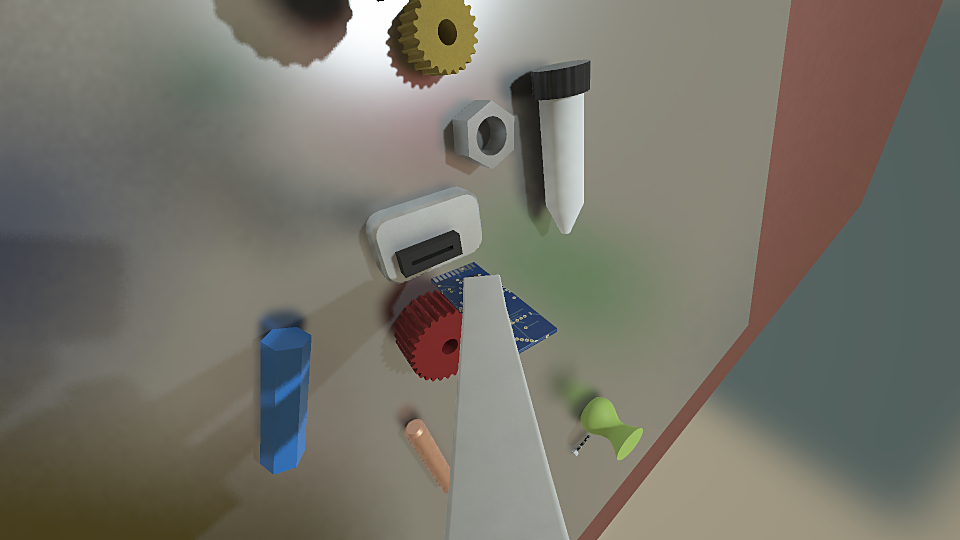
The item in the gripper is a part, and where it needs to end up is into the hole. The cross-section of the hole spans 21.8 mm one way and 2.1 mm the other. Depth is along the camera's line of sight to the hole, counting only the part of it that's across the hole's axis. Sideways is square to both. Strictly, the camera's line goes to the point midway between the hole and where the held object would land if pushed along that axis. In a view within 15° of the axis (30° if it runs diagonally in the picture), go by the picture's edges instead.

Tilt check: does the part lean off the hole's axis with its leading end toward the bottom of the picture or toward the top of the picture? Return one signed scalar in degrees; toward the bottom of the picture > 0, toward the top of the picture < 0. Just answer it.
-2
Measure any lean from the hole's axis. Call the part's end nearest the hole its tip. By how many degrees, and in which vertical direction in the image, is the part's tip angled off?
2° up
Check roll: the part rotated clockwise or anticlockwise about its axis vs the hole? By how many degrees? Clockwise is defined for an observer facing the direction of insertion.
clockwise, 3°
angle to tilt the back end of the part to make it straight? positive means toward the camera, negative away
+3°
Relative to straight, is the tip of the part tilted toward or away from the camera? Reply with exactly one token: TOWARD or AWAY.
TOWARD
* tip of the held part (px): (453, 271)
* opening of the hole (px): (433, 255)
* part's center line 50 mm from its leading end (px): (529, 341)
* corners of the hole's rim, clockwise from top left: (411, 262), (452, 245), (453, 249), (412, 265)
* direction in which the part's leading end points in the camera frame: [-0.55, -0.45, 0.70]
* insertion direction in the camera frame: [-0.55, -0.39, 0.74]
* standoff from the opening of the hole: 19 mm
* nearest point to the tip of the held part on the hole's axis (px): (453, 271)
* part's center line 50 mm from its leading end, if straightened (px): (529, 333)
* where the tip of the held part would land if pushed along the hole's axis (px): (433, 255)
